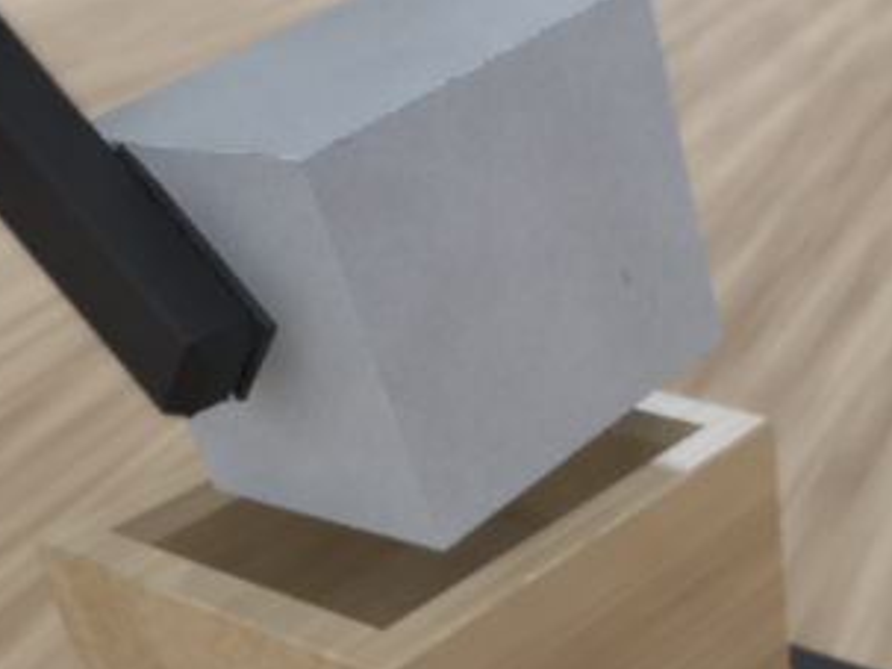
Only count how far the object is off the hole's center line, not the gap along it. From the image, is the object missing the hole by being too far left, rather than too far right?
No
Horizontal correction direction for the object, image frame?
left
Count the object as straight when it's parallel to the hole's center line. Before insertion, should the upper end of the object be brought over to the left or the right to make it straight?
right
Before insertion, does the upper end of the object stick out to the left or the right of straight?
left
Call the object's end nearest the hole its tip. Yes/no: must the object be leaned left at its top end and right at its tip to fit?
no
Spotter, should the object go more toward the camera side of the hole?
Yes
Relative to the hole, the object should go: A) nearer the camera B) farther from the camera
A
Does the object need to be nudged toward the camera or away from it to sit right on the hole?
Toward it
